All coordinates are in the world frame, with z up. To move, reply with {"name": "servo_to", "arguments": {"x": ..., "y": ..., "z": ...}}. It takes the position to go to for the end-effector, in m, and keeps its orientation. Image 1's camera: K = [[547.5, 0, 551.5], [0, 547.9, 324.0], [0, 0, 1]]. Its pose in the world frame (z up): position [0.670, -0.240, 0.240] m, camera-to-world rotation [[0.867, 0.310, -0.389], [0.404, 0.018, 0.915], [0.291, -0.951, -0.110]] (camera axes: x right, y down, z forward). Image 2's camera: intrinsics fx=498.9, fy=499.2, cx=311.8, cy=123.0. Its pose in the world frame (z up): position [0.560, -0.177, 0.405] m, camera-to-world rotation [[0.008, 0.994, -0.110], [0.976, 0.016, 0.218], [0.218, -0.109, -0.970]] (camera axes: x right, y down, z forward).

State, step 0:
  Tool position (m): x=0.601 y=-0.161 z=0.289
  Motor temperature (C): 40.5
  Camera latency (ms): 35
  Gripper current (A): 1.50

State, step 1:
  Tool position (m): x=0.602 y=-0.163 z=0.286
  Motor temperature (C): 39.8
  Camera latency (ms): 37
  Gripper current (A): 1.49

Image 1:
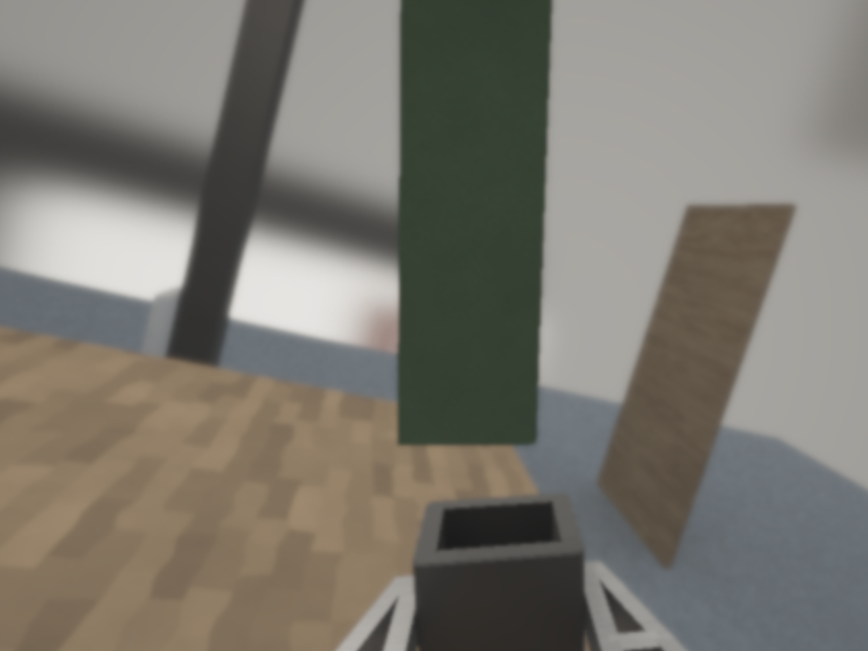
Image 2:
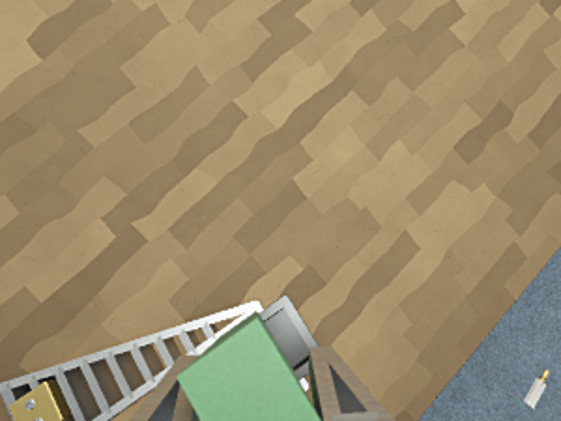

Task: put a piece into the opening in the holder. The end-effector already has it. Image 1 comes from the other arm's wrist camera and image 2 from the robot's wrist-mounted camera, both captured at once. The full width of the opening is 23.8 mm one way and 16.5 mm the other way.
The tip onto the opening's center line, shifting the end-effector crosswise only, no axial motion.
{"name": "servo_to", "arguments": {"x": 0.601, "y": -0.153, "z": 0.288}}
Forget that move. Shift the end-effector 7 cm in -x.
{"name": "servo_to", "arguments": {"x": 0.532, "y": -0.163, "z": 0.286}}
